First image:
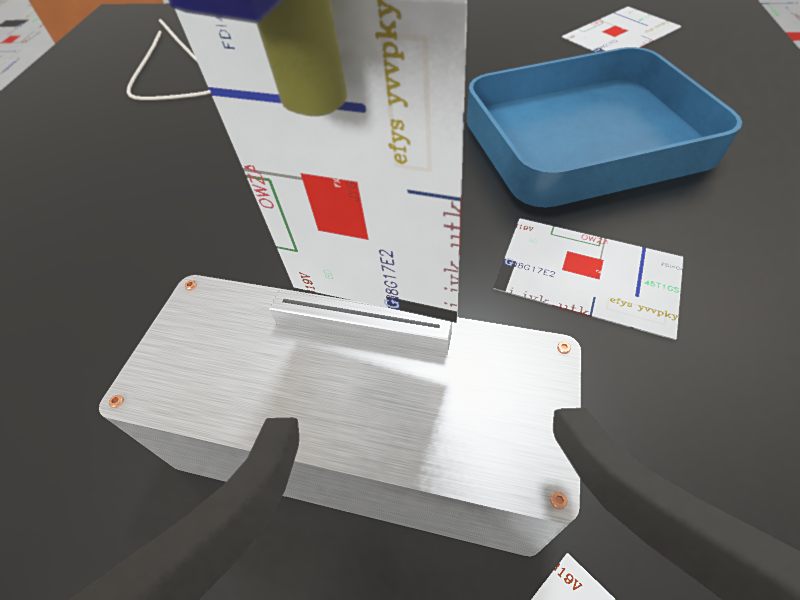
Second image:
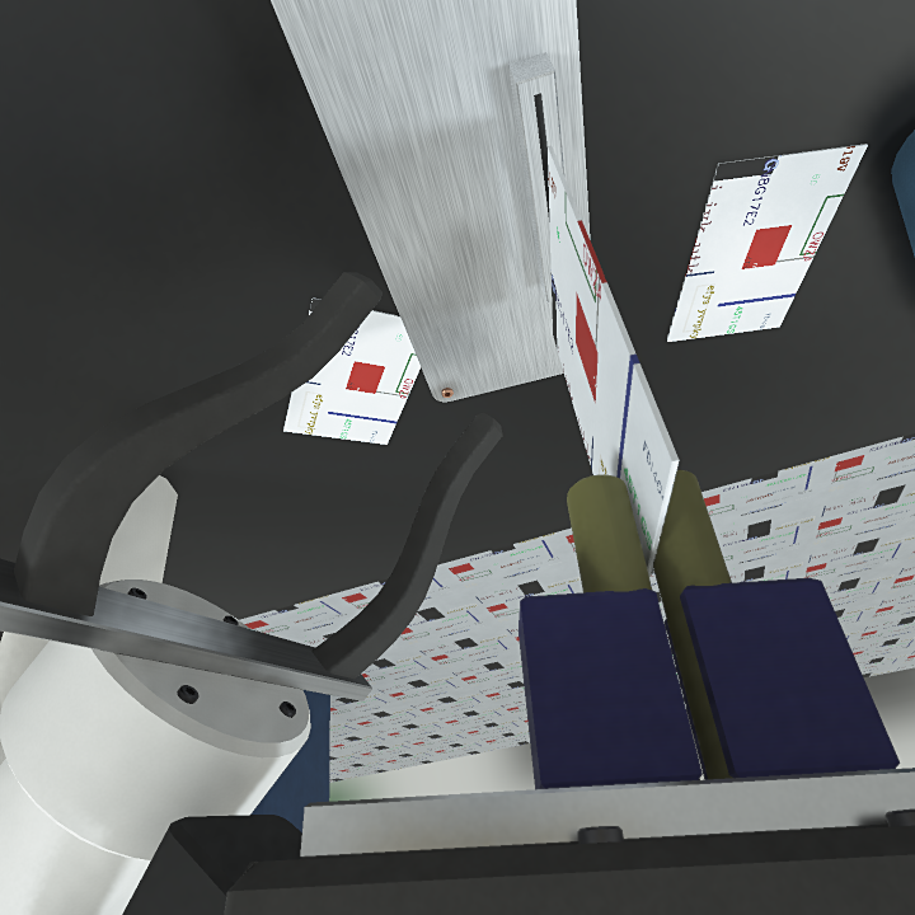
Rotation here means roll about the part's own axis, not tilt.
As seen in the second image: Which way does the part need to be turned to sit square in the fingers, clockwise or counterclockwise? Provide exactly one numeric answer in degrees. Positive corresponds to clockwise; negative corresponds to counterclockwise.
5
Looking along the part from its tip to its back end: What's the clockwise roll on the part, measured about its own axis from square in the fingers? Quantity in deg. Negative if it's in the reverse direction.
5
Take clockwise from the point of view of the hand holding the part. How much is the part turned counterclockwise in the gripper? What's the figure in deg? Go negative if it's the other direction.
5
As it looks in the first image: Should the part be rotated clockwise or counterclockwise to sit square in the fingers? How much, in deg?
Clockwise, 5°
